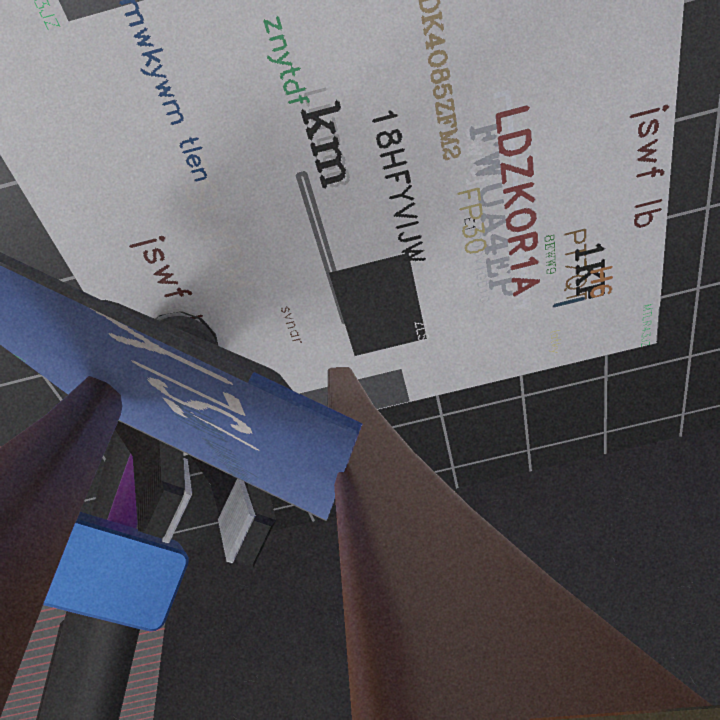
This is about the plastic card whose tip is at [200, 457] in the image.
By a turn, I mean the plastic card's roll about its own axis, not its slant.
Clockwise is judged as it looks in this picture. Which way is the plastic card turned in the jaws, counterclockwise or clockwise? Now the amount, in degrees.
Clockwise, 27.6°

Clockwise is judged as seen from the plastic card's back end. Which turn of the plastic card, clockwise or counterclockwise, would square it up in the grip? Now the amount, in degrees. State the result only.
Counterclockwise, 27.6°
